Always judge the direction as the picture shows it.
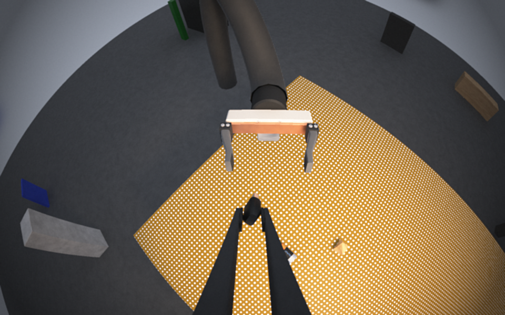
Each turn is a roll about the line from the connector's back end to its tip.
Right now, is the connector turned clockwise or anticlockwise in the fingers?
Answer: Clockwise
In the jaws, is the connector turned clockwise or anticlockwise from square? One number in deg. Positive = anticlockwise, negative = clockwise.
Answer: -31
